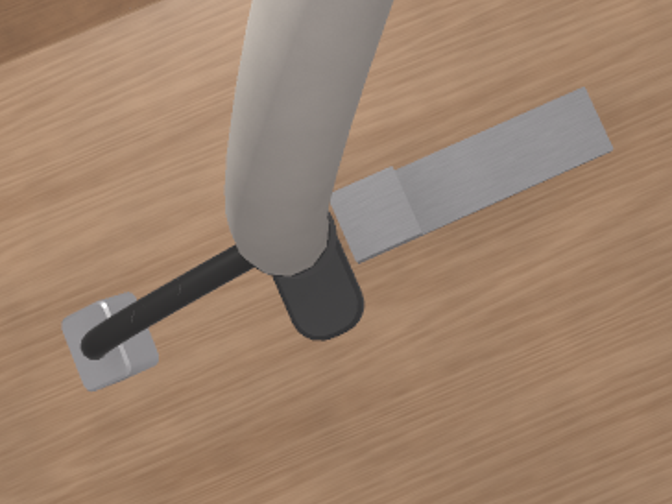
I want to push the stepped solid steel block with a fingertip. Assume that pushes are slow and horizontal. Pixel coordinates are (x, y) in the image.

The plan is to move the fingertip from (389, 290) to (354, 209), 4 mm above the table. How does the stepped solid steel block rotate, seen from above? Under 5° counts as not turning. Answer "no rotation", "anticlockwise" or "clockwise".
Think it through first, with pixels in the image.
In the image, it goes mostly up.
The center of mass is at (437, 189).
The push's line passes left of the center of mass.
Pushing up, left of the center of mass, turns it clockwise.
Answer: clockwise
